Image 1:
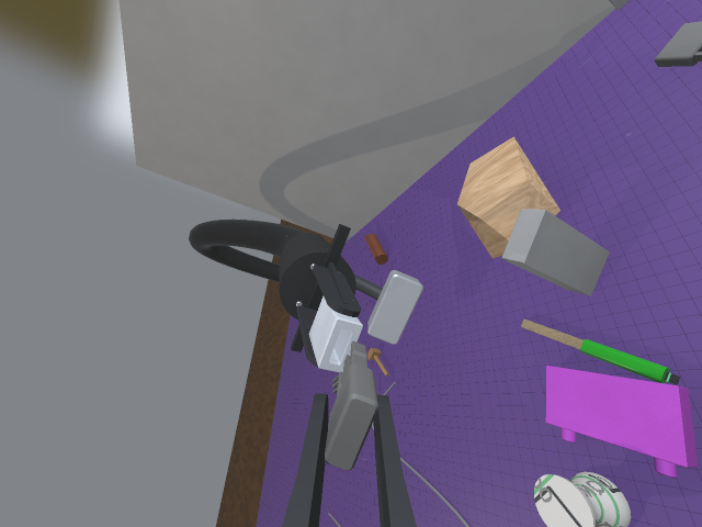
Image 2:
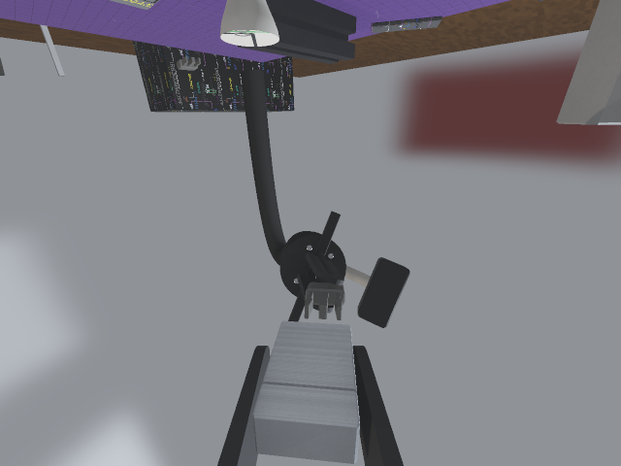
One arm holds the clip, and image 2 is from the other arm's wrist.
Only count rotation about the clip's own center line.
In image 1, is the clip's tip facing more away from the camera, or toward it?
away
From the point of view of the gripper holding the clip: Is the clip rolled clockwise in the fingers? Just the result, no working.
yes
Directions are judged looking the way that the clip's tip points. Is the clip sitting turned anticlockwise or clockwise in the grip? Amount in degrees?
clockwise, 20.5°
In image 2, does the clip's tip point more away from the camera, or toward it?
toward
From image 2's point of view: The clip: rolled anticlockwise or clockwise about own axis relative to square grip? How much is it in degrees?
anticlockwise, 20.5°
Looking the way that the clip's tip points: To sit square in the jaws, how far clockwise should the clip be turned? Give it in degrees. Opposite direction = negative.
-20.5
